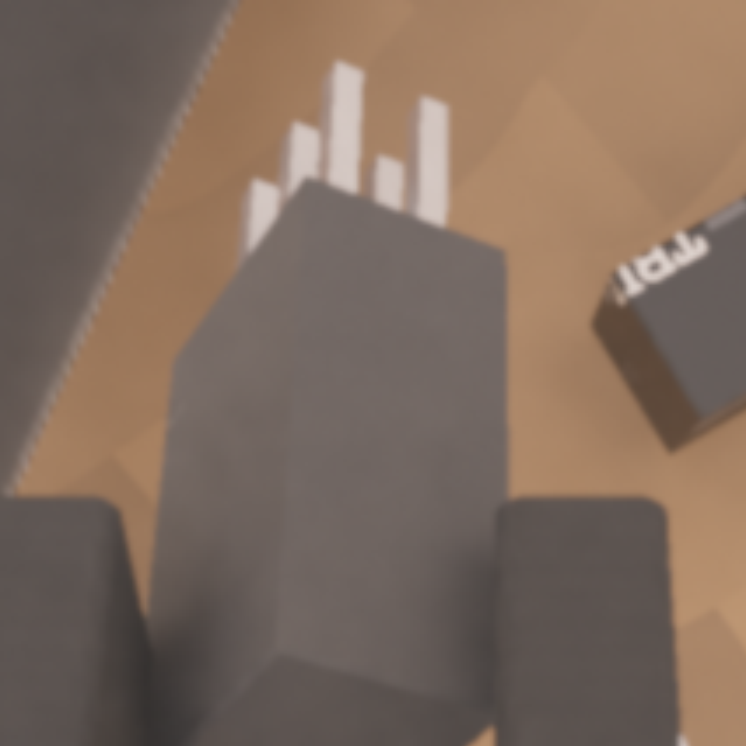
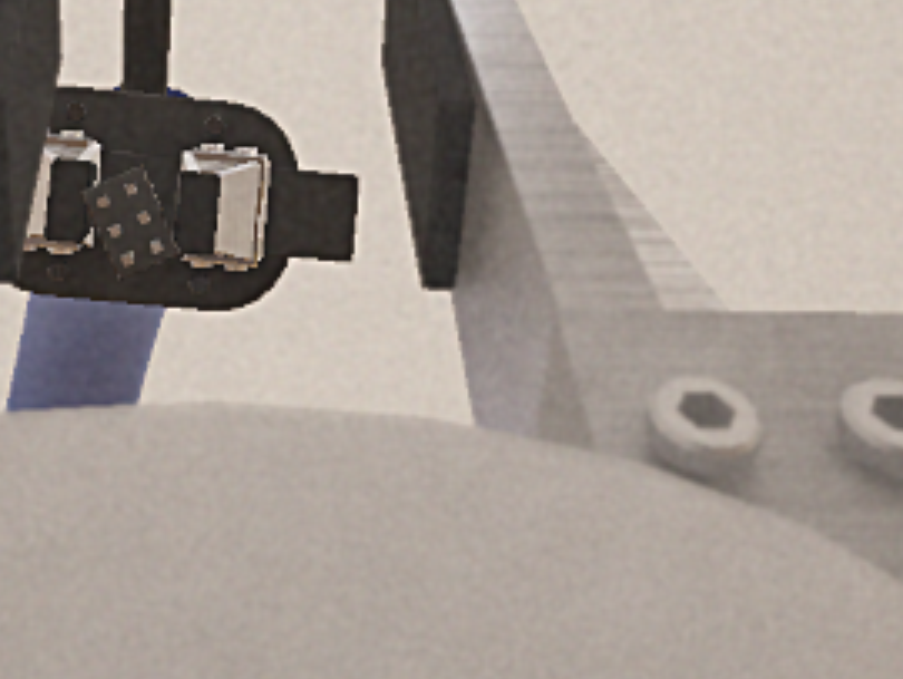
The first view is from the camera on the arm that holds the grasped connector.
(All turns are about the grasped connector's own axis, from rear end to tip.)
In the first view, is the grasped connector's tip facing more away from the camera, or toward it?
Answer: away
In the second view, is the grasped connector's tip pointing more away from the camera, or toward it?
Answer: toward
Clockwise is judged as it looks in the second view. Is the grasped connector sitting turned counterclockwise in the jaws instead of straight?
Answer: yes
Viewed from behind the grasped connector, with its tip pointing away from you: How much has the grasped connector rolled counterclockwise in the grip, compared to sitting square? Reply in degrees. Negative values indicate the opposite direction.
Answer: -29
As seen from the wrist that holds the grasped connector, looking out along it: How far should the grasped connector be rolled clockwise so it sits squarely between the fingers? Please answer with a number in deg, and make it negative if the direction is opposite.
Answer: -29
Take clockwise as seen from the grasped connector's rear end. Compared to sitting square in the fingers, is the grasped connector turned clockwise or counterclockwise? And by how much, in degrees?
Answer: 29° clockwise
